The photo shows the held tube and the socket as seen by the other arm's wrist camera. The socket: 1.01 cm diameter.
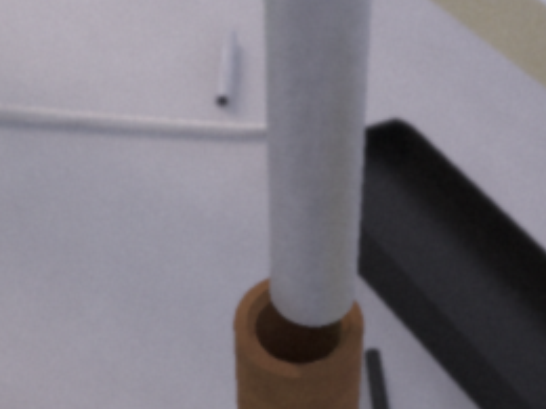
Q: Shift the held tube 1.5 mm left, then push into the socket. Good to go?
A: Not yet. Swing the held tube's rear end 4° farther from the camera, pivoting on its tip. Then make that move, and guide it straight in.

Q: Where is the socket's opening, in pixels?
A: (298, 320)

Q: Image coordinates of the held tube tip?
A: (312, 289)

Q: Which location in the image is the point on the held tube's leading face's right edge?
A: (355, 290)

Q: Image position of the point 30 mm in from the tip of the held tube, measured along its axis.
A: (316, 66)

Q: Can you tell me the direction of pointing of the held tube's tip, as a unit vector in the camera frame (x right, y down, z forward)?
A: [0.01, 0.87, 0.50]

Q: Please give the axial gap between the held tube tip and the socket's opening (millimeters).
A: 4.9 mm

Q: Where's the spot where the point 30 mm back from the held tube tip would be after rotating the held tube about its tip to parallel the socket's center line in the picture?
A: (317, 56)

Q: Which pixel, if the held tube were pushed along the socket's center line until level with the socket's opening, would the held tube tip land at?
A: (312, 321)
